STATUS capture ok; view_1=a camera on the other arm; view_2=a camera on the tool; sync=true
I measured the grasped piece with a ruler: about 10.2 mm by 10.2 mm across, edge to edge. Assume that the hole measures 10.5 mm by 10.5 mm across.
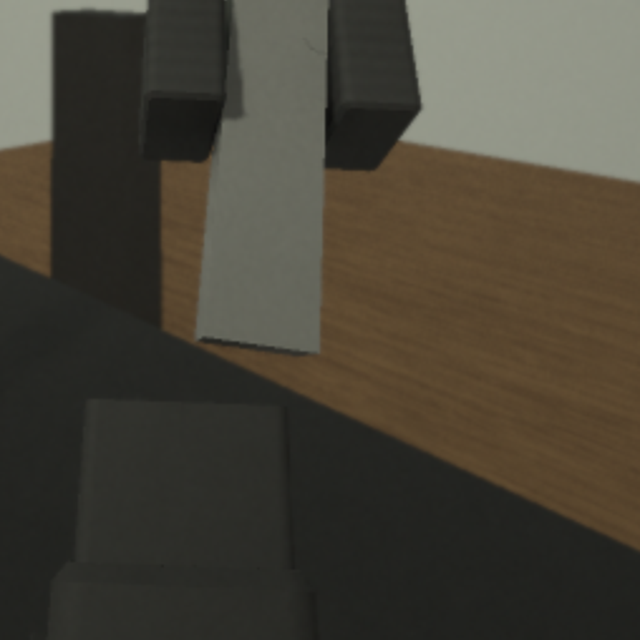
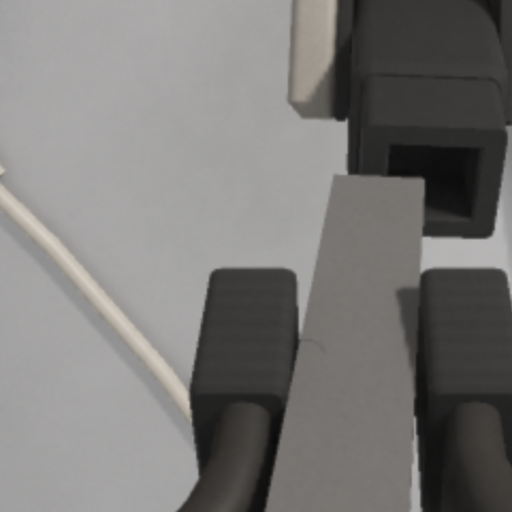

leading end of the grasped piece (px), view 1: [253, 347]
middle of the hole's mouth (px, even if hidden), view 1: [184, 413]
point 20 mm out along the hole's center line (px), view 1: [187, 180]
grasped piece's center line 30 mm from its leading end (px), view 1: [272, 35]
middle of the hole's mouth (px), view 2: [431, 184]
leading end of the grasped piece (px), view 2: [378, 214]
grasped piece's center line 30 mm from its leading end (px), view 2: [354, 414]
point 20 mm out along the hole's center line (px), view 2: [443, 310]
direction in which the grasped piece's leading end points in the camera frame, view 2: [0.09, -0.40, 0.91]
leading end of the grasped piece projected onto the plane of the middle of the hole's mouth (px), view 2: [377, 184]
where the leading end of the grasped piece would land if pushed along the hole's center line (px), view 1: [255, 416]

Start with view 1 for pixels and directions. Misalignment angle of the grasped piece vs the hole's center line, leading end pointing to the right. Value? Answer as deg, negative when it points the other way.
-6

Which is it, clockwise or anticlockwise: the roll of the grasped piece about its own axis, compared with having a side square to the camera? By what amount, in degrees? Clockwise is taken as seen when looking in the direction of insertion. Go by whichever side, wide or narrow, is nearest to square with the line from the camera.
anticlockwise, 7°

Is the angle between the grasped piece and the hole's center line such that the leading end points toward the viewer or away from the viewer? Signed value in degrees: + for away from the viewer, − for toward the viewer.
6

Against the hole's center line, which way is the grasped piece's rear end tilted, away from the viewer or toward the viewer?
toward

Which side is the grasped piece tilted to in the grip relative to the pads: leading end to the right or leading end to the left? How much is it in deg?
left, 5°

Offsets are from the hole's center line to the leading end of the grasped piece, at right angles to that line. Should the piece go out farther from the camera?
No

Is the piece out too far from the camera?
Yes
